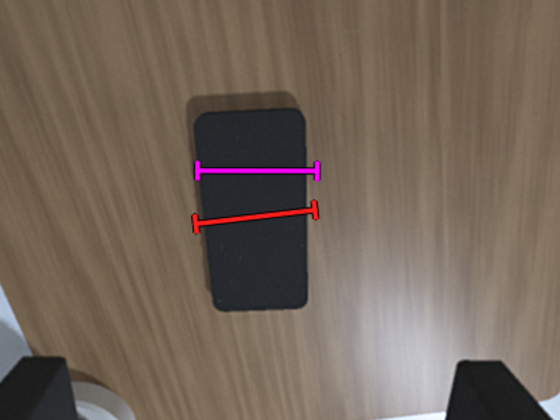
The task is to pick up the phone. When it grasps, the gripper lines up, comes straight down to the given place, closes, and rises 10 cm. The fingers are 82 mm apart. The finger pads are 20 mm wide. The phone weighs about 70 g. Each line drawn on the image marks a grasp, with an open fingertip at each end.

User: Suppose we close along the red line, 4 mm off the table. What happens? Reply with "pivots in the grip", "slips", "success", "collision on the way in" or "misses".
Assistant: success
